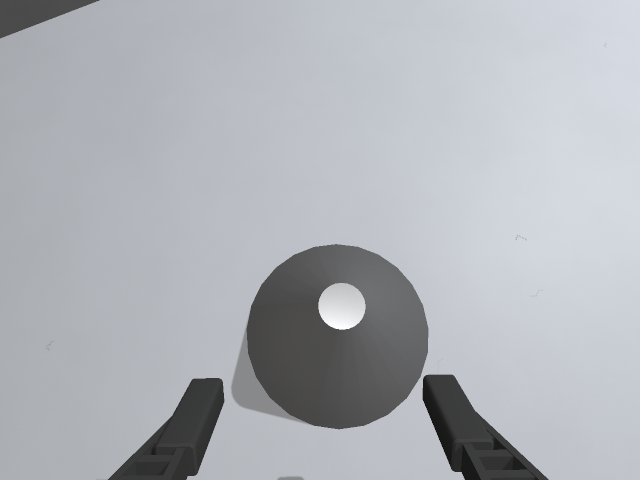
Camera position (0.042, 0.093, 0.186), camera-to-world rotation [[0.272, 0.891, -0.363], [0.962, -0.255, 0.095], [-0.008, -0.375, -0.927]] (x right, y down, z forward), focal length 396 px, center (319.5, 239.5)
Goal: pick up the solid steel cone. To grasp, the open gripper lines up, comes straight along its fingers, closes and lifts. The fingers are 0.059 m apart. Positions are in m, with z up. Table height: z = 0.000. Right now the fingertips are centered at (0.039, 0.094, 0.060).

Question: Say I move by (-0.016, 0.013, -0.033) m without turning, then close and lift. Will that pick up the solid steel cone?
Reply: No.

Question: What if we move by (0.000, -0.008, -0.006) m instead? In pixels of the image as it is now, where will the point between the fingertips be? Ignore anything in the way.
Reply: (297, 397)

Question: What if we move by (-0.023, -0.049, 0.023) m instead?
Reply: (112, 350)
